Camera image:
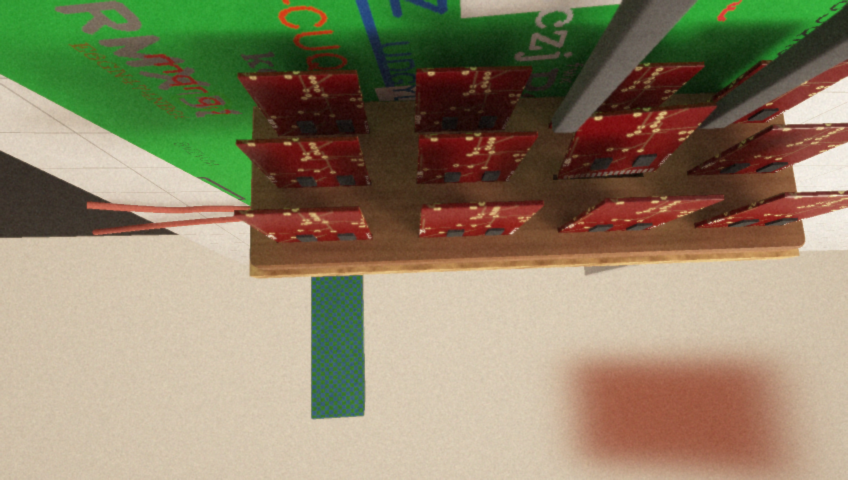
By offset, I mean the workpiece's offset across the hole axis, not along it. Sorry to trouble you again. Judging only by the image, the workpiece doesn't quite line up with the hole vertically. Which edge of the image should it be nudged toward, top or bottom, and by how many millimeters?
Top, 1.1 mm
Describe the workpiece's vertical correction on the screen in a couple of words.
Move it up
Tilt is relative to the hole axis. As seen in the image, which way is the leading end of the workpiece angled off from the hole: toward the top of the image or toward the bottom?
bottom
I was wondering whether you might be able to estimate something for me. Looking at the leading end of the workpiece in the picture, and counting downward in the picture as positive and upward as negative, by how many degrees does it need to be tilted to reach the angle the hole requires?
-2°
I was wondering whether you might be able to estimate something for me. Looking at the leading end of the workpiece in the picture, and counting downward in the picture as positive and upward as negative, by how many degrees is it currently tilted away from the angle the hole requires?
+2°
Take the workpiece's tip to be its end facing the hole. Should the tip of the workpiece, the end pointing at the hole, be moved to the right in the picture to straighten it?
No
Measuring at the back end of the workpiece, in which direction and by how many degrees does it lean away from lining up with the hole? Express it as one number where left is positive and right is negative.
+9°
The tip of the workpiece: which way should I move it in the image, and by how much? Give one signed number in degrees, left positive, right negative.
9°
